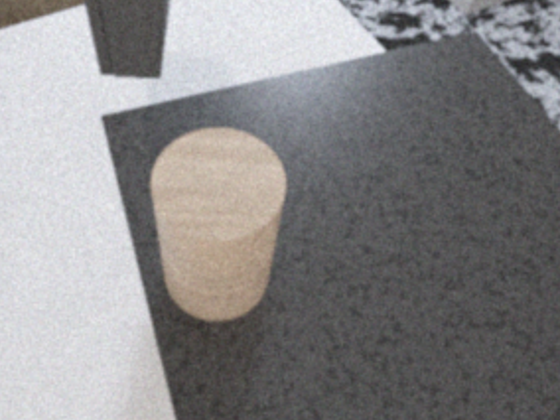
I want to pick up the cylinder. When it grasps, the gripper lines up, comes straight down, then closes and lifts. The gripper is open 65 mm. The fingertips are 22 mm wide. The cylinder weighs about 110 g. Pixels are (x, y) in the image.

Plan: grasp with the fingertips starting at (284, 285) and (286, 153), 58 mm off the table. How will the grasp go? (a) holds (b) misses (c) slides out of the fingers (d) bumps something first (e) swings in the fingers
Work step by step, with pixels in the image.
Way in: clear.
The fingers overlap it by 25 mm from their tips.
They meet a corner or a slope.
That's too steep for friction to hold.
Answer: c
